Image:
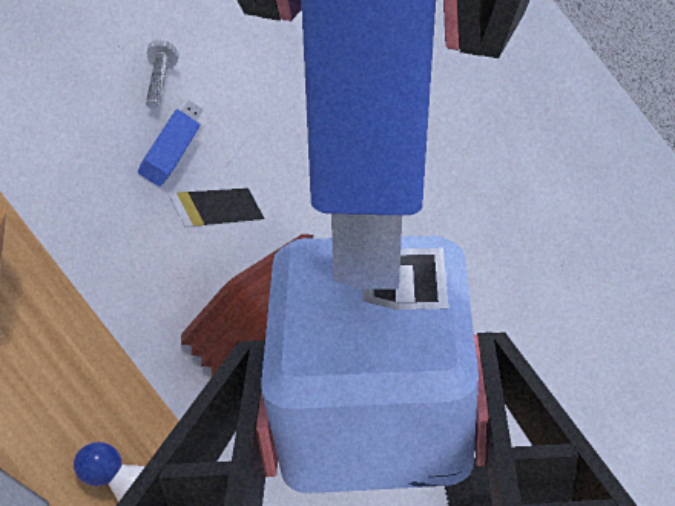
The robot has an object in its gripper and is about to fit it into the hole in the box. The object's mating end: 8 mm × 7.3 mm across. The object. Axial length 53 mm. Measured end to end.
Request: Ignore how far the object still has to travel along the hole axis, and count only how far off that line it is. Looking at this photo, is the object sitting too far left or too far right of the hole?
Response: It's sitting too far left.
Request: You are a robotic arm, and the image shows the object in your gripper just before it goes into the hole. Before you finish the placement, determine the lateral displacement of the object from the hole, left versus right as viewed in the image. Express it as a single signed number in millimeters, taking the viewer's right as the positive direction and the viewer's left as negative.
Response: -4.4 mm
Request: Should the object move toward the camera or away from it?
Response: away
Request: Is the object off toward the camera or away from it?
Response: toward
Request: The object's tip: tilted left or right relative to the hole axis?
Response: Left
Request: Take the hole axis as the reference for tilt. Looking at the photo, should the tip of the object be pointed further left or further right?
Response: It should be pointed further right.
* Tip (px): (365, 267)
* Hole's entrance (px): (404, 278)
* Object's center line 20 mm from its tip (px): (367, 112)
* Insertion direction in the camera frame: [-0.06, 0.65, 0.76]
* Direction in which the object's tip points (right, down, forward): [-0.13, 0.67, 0.73]
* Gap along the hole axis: 3.2 mm
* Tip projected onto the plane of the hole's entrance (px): (367, 287)
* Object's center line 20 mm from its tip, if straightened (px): (353, 114)
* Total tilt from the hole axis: 4°
